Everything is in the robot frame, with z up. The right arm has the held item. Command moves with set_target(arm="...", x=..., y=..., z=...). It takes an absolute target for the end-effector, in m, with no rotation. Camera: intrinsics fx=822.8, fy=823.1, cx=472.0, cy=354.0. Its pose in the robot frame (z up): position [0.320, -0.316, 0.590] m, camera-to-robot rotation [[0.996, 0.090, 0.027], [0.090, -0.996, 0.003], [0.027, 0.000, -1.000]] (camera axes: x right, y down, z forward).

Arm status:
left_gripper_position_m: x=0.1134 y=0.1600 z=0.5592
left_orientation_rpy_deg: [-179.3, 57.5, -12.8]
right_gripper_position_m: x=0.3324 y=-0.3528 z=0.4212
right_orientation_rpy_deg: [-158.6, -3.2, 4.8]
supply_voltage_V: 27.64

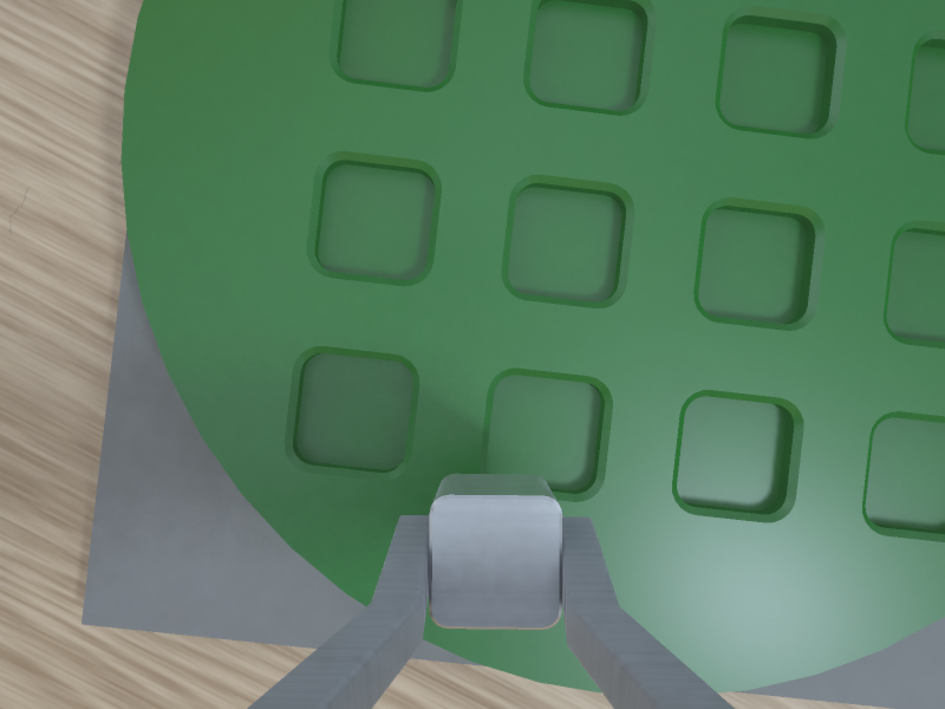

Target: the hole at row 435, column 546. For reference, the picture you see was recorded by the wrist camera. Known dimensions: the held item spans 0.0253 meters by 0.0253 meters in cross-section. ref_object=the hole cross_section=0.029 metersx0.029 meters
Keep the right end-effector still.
set_target(arm="right", x=0.3324, y=-0.3528, z=0.4212)

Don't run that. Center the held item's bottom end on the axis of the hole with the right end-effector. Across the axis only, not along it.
set_target(arm="right", x=0.3453, y=-0.3320, z=0.4212)
